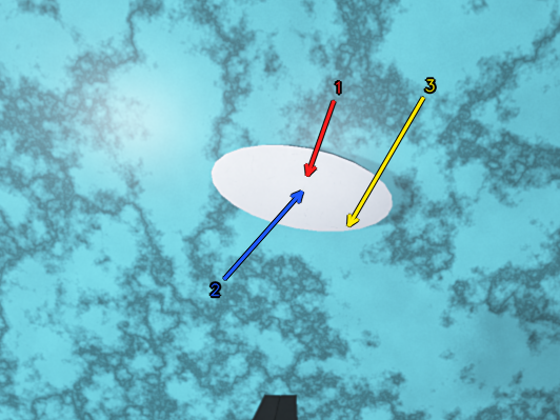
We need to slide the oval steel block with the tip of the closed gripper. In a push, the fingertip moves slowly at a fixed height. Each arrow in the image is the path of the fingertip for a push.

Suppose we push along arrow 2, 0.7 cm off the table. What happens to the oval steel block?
It slides along with almost no turn.
